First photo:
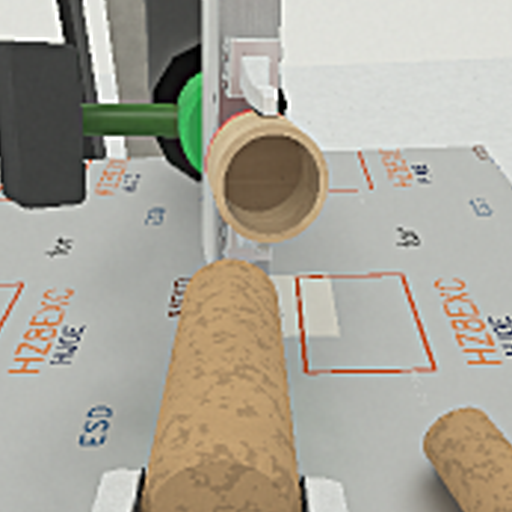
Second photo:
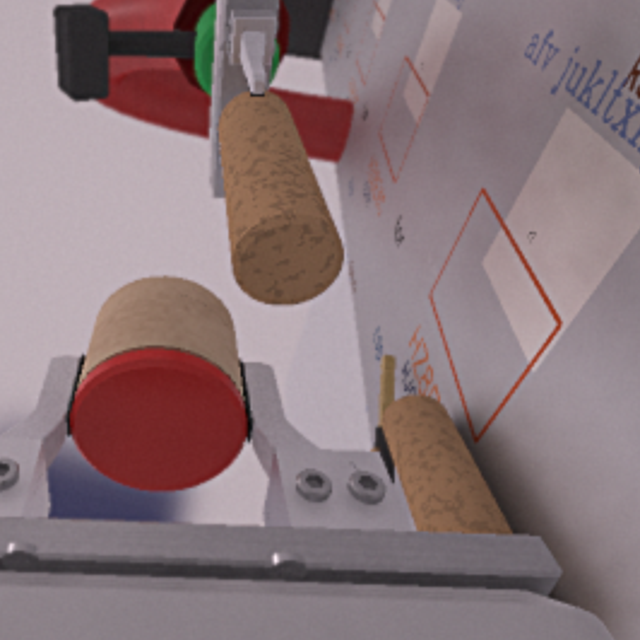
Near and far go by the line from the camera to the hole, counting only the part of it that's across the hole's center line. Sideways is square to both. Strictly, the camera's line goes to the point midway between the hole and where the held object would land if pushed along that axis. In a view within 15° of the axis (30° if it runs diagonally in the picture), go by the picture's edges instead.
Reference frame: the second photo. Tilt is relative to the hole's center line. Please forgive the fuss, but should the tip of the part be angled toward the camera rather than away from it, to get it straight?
Yes

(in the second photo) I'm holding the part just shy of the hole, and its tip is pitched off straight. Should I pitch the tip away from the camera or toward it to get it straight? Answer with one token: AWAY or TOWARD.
TOWARD

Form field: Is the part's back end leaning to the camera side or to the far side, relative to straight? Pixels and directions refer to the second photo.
The back end leans 7° to the camera side.

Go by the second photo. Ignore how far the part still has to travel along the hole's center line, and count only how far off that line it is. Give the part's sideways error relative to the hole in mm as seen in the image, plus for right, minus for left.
+31.5 mm

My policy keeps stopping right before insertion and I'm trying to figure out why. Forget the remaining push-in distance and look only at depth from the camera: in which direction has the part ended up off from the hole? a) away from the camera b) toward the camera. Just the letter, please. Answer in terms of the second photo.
b

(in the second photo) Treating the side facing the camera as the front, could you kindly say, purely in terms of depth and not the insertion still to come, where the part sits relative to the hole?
In front of it

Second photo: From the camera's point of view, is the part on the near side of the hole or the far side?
The near side.
